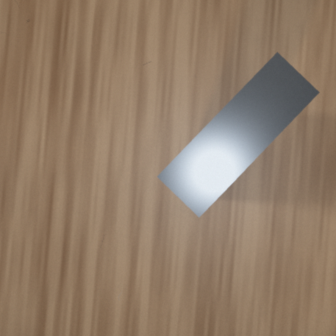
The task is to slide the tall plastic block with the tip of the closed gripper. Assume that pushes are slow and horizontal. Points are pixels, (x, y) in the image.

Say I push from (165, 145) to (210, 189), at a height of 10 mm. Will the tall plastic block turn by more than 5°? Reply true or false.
true
